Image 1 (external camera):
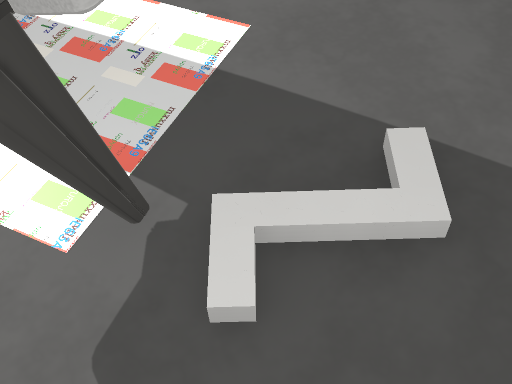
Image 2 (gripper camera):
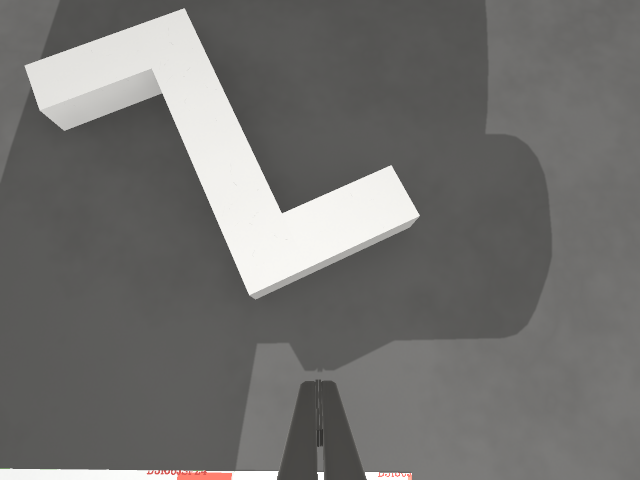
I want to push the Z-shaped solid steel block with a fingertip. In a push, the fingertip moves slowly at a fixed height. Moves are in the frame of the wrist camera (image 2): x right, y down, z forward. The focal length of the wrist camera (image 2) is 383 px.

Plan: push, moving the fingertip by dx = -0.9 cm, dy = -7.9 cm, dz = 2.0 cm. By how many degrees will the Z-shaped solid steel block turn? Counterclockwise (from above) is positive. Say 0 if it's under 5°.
16
